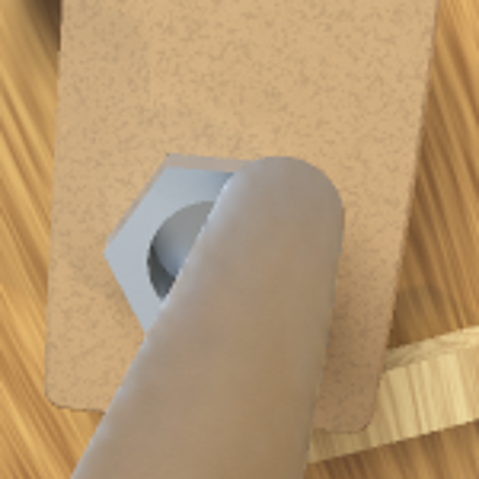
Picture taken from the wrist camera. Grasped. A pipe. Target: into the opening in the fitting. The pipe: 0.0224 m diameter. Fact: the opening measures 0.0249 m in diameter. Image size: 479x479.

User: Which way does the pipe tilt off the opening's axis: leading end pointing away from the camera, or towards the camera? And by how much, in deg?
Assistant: 1° away

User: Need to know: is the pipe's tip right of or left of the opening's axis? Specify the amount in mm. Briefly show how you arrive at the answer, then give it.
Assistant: Leading end at (280, 218), opening at (214, 264)
Gap along the axis ≈ 9.0 mm
Pushed straight in, it lands at (277, 201)
Its miss has a component of 67.0 px right
Scale that way ≈ 5.48 px/mm
Offset = 67.0 / 5.48 = 12.2 mm
Answer: 12.2 mm right

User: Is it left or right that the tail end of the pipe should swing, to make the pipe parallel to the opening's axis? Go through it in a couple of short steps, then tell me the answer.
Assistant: Leading end at (280, 218)
50 mm back along its center line: (237, 348)
If it were straight, that would be at (301, 353)
The difference has a component of 63.7 px left
At about 7.79 px/mm, that's 63.7 / 7.79 = 8.2 mm
Its tail end leans asin(8.2 / 50) = 9° that way, so its leading end points right
Answer: right

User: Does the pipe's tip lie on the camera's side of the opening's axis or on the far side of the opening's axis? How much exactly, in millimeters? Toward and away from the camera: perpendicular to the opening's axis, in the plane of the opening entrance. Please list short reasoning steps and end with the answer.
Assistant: Leading end at (280, 218), opening at (214, 264)
Gap along the axis ≈ 9.0 mm
Pushed straight in, it lands at (277, 201)
Its miss has a component of 58.2 px towards the camera
Scale that way ≈ 5.11 px/mm
Offset = 58.2 / 5.11 = 11.4 mm
Answer: 11.4 mm to the camera's side
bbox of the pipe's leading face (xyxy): [216, 155, 345, 278]
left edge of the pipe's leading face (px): (216, 219)
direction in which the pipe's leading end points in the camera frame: [0.23, -0.27, 0.94]
